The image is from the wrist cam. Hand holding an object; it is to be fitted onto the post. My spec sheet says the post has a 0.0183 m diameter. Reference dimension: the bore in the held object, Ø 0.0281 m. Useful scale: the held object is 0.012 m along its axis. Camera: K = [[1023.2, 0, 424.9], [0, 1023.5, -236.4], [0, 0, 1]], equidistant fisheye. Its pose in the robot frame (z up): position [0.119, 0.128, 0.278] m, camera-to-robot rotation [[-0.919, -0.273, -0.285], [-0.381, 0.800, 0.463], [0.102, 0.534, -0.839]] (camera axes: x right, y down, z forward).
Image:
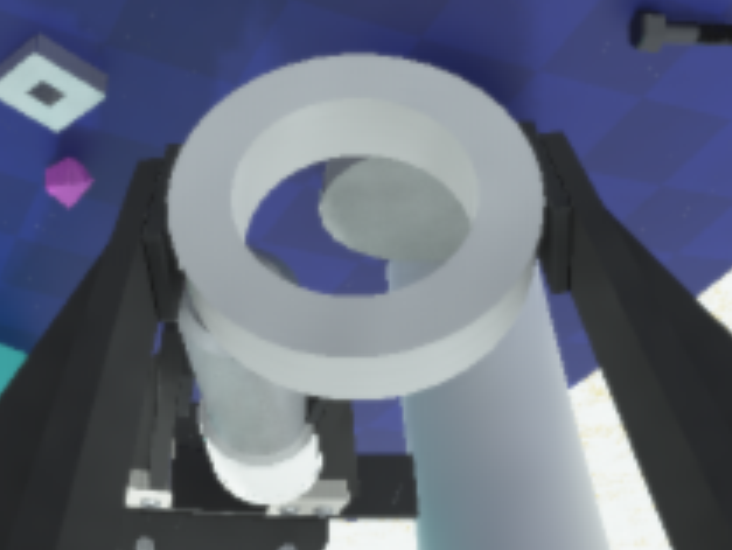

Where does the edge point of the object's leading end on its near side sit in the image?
[374, 400]

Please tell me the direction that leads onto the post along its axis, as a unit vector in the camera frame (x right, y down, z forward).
[-0.08, 0.81, 0.59]

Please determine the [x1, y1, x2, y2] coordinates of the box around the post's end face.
[186, 251, 287, 339]

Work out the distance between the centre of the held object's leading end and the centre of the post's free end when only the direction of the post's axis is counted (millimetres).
21.0

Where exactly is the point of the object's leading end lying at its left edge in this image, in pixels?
[184, 254]

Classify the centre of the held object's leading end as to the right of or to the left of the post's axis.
Right

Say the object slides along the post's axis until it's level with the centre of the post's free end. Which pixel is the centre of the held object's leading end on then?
[354, 310]

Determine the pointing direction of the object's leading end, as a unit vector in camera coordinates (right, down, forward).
[-0.01, 0.85, 0.52]

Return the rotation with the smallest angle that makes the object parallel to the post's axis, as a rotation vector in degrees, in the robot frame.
[-5, -2, -4]

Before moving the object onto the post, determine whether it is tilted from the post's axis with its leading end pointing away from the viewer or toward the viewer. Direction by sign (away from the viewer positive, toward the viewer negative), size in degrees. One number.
-5.0

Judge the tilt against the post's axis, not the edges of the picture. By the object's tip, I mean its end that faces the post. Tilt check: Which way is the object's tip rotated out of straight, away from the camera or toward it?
The tip is rotated 5.0° toward the camera.

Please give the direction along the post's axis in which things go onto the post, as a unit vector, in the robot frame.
[-0.31, 0.95, -0.07]

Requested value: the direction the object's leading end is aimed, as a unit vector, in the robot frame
[-0.38, 0.93, 0.02]

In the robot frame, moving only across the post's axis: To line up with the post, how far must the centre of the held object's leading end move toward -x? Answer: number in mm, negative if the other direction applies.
-15.5

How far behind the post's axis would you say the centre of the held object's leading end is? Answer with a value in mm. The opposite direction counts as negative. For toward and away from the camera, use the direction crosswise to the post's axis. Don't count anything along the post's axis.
-3.1

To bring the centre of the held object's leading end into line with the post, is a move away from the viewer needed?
Yes

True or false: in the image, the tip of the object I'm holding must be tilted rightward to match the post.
False

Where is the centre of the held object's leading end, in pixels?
[358, 244]
